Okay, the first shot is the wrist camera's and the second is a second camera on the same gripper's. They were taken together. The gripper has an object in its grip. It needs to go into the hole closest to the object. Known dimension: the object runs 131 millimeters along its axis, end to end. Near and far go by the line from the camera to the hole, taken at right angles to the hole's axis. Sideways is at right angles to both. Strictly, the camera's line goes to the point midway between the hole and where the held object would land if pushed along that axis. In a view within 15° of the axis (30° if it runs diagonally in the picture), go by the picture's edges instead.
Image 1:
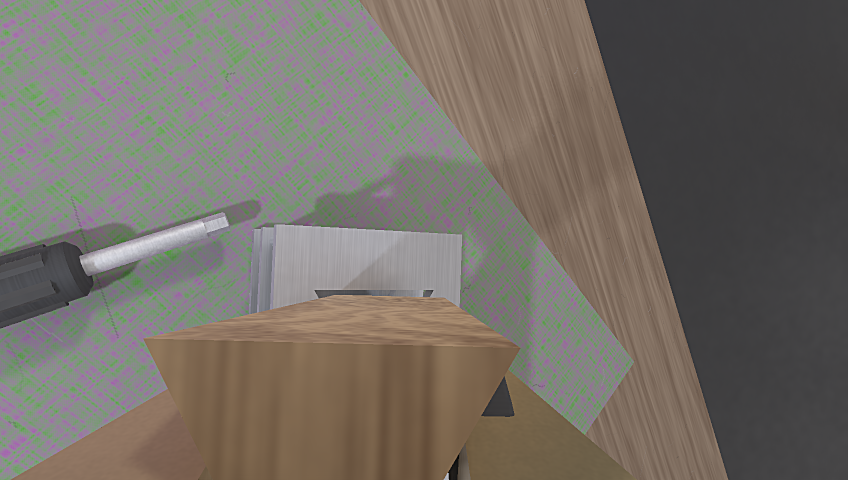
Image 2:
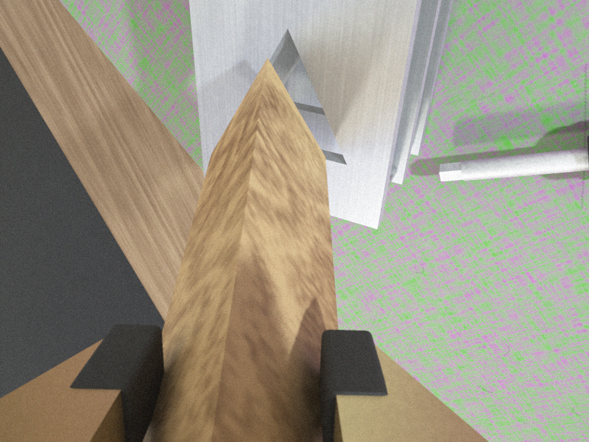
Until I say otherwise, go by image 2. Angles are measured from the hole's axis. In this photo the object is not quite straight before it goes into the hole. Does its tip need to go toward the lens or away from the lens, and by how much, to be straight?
Toward the lens, 16°

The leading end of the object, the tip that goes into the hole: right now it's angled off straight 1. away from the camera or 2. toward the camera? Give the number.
1

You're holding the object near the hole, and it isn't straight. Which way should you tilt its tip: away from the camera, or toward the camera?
toward

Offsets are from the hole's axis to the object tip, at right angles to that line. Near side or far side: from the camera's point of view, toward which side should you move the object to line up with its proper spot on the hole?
Near side

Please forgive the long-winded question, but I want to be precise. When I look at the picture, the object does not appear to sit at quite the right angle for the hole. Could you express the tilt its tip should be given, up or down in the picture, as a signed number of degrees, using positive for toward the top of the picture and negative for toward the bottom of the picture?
-19°

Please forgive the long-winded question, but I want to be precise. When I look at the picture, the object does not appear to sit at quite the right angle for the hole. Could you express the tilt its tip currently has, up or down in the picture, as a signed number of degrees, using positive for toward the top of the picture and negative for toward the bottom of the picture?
+19°
